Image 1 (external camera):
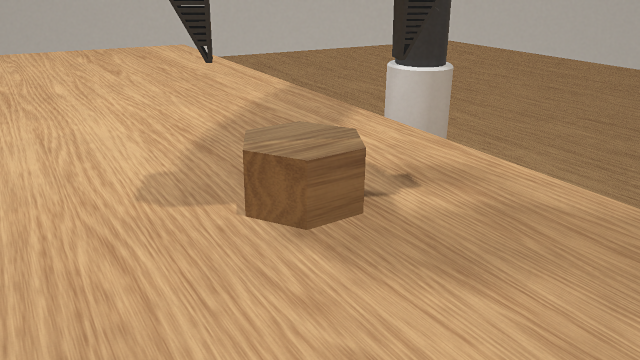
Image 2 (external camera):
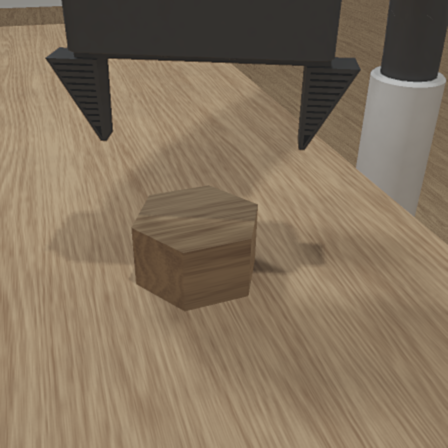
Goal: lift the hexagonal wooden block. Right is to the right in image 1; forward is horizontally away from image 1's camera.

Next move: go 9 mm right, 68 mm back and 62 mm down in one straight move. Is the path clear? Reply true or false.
true
